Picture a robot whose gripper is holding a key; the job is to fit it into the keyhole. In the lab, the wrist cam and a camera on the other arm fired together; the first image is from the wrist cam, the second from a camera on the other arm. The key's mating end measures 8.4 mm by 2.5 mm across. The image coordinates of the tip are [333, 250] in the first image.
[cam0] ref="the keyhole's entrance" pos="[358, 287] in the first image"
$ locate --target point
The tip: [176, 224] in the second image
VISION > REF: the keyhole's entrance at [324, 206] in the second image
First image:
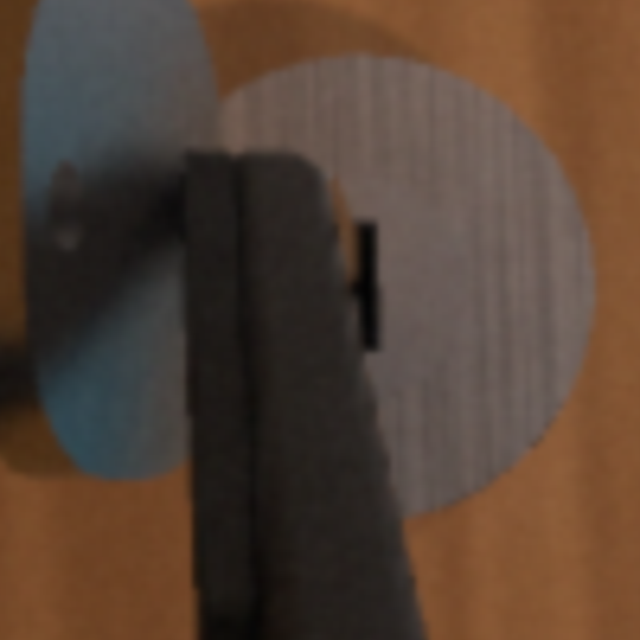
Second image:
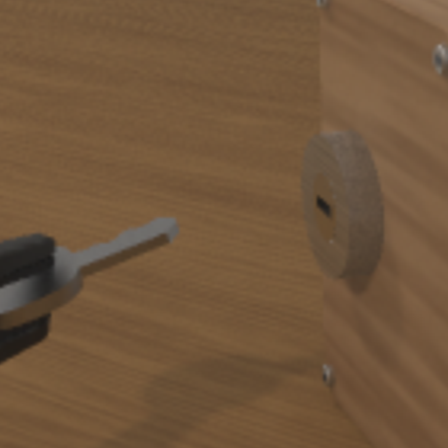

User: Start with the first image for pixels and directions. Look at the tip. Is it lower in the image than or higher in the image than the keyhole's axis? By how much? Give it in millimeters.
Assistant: 0 mm

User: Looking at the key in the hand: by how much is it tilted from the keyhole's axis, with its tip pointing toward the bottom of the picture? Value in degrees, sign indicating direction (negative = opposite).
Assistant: -1.4

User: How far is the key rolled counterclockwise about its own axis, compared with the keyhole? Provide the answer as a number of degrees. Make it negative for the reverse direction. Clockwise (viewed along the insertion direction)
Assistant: -2.1
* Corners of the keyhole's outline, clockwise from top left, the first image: [334, 222], [376, 220], [382, 352], [340, 354]
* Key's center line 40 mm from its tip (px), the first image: [39, 206]
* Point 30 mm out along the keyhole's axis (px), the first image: [336, 251]
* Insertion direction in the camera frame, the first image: [0.12, 0.08, 0.99]
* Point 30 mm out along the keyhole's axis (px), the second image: [182, 223]
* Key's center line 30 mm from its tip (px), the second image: [37, 280]
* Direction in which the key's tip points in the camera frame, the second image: [0.91, -0.35, 0.21]
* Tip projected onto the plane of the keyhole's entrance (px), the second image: [324, 207]
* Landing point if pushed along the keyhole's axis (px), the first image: [357, 287]
